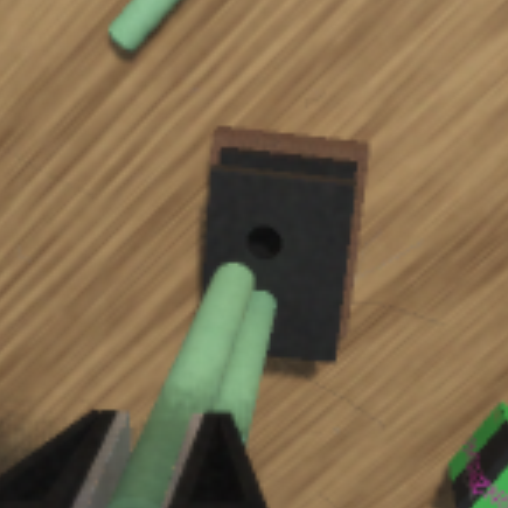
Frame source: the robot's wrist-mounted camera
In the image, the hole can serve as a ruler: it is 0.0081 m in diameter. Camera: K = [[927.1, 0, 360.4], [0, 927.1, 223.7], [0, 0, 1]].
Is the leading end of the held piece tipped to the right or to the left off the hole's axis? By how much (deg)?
1 degree right
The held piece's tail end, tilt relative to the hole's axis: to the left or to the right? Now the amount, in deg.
1 degree left
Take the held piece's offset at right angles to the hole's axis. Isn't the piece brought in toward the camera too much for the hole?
Yes
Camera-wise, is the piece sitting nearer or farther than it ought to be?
nearer
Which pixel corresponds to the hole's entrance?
(264, 242)
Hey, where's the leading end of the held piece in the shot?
(234, 280)
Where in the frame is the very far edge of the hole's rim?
(259, 258)
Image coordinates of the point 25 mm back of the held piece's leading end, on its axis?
(210, 340)
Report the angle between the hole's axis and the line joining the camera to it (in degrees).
22
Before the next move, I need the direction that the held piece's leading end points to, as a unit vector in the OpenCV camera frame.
[0.03, -0.33, 0.94]
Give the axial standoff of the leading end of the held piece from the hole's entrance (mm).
32.9
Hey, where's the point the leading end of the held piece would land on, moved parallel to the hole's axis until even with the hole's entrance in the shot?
(254, 222)
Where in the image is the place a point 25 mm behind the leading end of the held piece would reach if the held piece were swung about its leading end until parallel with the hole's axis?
(214, 341)
